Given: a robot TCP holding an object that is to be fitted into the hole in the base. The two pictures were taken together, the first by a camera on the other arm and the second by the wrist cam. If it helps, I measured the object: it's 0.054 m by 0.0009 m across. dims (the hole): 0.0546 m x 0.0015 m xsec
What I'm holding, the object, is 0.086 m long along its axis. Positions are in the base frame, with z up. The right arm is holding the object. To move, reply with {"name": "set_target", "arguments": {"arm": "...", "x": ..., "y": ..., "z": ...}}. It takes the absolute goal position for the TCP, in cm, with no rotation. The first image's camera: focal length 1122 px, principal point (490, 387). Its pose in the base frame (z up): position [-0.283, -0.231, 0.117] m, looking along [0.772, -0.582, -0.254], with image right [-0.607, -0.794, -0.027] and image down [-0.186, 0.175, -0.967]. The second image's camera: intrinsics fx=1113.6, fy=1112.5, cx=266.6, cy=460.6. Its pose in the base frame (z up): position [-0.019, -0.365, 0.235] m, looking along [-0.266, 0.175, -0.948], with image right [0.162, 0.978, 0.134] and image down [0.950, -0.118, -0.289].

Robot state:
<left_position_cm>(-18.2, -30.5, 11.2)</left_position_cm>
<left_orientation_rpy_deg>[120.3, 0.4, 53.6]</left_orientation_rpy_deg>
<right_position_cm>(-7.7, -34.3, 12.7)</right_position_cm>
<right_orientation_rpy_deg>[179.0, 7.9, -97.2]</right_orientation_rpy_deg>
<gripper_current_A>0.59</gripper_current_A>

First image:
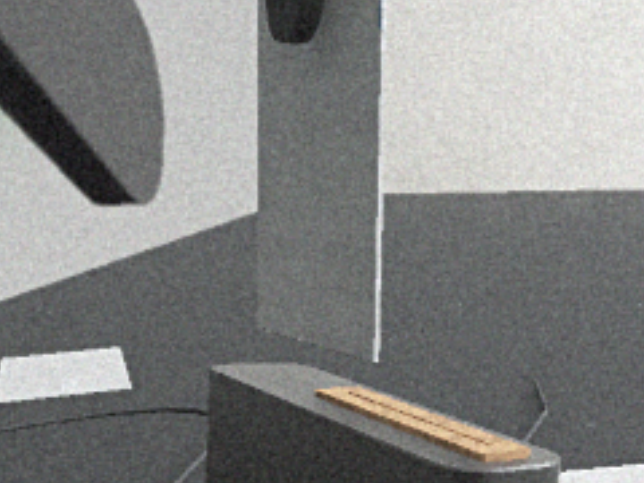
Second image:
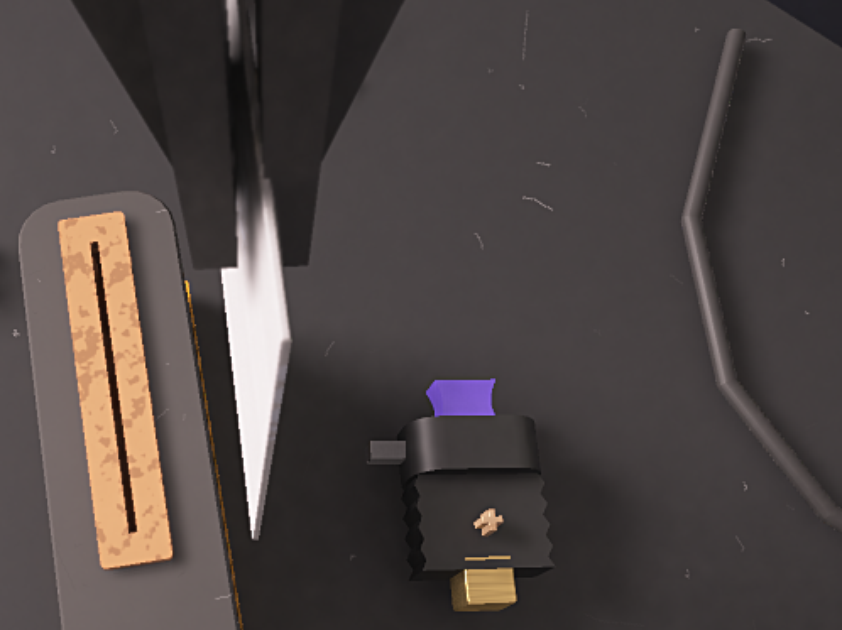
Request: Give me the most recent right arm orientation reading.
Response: [179.0, 7.9, -97.2]
